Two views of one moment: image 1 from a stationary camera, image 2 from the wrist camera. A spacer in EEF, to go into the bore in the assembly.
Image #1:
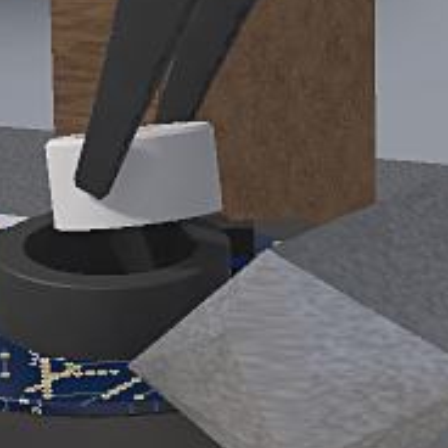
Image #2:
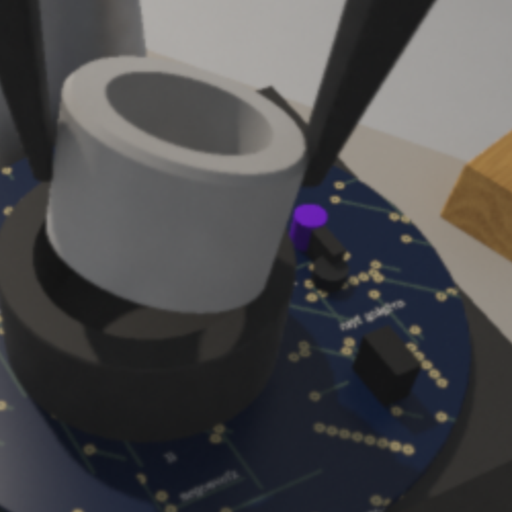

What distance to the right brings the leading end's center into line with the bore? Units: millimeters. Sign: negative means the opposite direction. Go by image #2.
-2.2

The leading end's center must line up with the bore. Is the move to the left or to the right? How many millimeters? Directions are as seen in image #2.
Left, 2.2 mm

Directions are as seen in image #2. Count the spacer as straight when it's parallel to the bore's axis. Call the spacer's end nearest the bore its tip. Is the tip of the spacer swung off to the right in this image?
No.

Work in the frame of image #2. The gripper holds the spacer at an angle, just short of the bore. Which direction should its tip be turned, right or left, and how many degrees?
Right, 10 degrees

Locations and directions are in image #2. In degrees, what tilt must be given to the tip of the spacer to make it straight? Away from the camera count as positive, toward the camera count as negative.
+12°

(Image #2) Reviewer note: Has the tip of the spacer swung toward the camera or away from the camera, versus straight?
The tip has swung 12° toward the camera.

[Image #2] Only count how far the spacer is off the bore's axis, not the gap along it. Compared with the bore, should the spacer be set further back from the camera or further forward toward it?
Further back

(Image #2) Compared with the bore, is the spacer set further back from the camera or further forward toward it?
Further forward
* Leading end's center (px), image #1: (139, 217)
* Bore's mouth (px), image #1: (111, 243)
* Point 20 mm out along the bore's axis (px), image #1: (109, 154)
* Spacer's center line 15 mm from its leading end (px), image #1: (131, 147)
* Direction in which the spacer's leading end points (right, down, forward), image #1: [0.11, 0.99, 0.06]
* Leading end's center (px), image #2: (159, 245)
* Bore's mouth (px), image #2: (145, 254)
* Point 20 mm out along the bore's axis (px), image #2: (150, 129)
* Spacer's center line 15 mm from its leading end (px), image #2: (184, 139)
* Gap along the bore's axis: 6.0 mm
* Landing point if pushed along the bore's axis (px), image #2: (157, 279)
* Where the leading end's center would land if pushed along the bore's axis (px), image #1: (139, 243)
